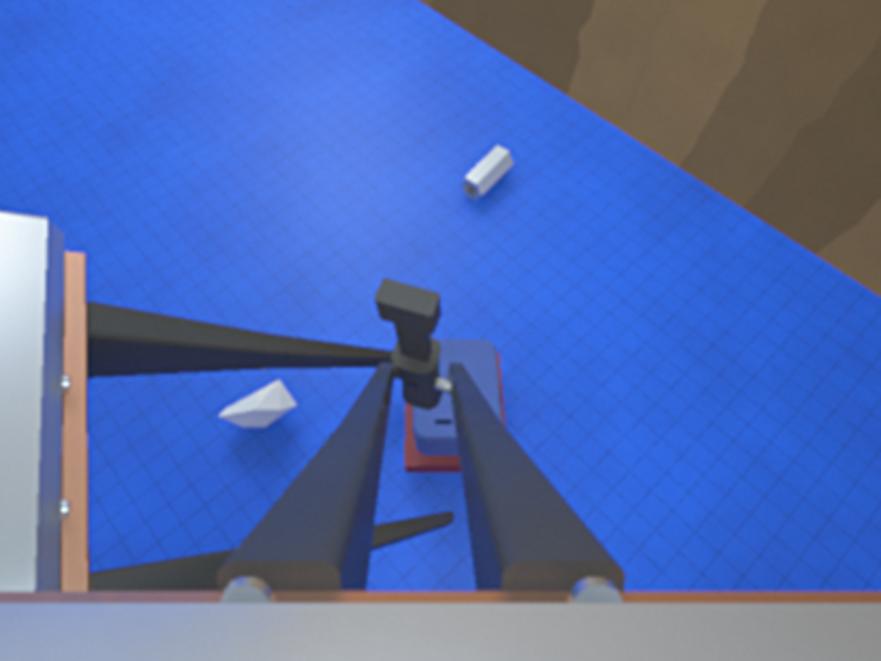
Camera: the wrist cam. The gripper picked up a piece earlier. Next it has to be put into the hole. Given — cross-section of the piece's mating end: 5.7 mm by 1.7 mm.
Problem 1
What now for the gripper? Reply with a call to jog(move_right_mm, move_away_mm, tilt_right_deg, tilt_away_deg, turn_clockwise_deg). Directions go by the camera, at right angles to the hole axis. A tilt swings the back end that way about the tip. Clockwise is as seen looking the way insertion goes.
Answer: jog(6.5, -3.1, 2, 2, -20)

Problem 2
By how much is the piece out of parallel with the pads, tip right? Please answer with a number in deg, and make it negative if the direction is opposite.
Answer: 4

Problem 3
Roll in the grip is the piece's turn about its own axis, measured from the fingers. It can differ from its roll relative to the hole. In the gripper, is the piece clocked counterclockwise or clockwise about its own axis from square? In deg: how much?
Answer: Unclear from this view: probably between 38 degrees clockwise and 4 degrees clockwise. I'd look again from closer, or from another side.

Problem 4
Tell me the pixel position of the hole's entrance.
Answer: [443, 422]

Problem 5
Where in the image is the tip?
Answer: [425, 407]

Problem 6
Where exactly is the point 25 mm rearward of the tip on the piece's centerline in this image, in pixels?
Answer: [421, 382]

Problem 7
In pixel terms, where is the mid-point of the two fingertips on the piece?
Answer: [421, 371]

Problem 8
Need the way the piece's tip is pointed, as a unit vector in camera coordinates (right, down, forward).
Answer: [0.06, 0.45, 0.89]

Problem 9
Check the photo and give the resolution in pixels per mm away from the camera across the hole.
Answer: 2.6

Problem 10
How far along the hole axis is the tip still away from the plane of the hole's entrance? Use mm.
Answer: 7.1 mm

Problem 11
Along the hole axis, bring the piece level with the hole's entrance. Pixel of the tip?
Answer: [425, 414]
